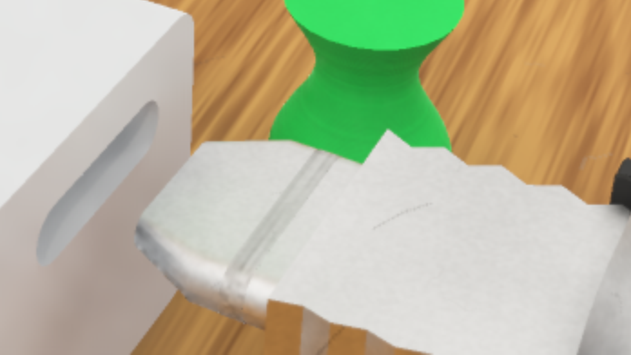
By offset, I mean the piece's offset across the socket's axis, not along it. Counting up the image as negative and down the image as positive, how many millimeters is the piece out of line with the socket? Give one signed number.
-1.4 mm

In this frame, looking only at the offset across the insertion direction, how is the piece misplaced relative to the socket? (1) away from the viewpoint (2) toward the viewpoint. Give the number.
1

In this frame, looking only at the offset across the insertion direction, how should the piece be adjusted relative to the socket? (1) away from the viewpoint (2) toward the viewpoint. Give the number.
2
